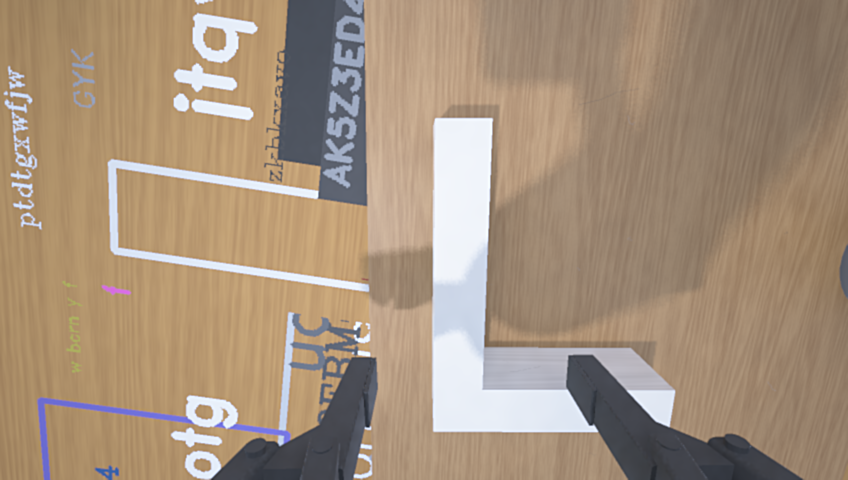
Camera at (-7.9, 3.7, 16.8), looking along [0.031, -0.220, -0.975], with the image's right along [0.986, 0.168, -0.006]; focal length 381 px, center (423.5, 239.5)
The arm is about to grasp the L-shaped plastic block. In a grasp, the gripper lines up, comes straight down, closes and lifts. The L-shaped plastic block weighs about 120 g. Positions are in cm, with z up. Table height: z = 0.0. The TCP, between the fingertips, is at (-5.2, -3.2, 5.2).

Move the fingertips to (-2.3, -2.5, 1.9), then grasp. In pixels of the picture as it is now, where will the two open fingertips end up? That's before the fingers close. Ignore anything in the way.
(457, 324) and (608, 323)

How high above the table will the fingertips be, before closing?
1.9 cm

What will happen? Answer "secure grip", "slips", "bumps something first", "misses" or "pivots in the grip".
bumps something first

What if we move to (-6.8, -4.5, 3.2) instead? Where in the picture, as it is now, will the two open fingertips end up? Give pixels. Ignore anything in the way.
(339, 367) and (500, 365)

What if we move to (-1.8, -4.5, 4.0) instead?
(462, 400) and (631, 398)

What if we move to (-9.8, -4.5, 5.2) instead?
(238, 386) and (425, 384)

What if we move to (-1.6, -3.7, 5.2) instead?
(475, 403) and (661, 401)

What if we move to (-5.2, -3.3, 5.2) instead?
(374, 377) and (563, 375)

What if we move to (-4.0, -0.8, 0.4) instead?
(423, 270) and (565, 268)

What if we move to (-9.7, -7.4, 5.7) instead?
(228, 467) and (412, 465)
